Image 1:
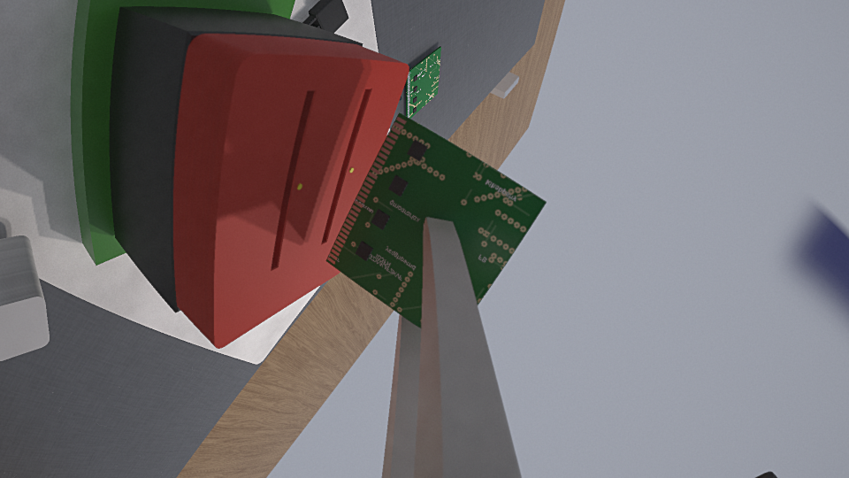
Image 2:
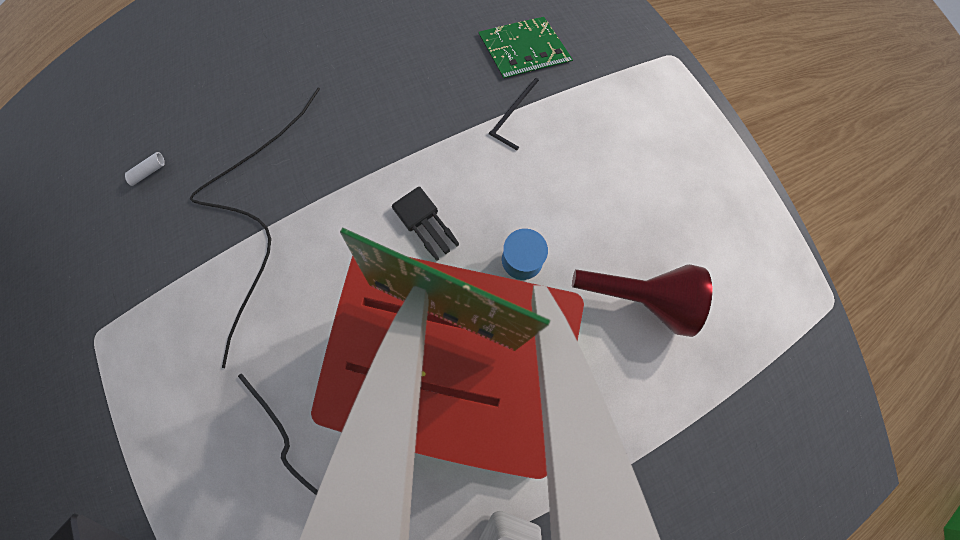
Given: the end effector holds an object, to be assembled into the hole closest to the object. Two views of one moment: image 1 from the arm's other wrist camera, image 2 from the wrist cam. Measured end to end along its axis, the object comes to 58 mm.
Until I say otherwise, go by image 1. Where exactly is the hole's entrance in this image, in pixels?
(343, 172)
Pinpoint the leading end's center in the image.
(359, 190)
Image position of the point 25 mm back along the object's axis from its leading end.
(415, 228)
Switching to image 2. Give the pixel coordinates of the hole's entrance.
(436, 318)
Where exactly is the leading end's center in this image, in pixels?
(441, 316)
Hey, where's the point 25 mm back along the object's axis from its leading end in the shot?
(441, 302)
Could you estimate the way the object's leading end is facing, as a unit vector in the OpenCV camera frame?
[-0.09, 0.30, 0.95]
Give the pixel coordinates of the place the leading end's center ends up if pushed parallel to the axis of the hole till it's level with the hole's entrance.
(443, 320)
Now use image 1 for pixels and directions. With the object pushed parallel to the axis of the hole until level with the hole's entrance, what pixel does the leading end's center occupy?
(341, 179)
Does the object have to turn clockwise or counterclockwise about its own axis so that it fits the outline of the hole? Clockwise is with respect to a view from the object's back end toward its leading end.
counterclockwise
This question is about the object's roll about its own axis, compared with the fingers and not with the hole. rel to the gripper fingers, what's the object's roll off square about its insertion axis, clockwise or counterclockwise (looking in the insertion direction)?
clockwise
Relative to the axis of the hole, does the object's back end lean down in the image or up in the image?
down
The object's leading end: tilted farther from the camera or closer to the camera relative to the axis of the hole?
closer
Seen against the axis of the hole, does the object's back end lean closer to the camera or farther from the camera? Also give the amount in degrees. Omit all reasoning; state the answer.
5° farther
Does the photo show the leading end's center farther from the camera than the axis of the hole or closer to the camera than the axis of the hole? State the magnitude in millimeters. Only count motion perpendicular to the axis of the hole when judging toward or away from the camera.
1.5 mm farther
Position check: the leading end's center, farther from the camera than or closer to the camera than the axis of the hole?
farther
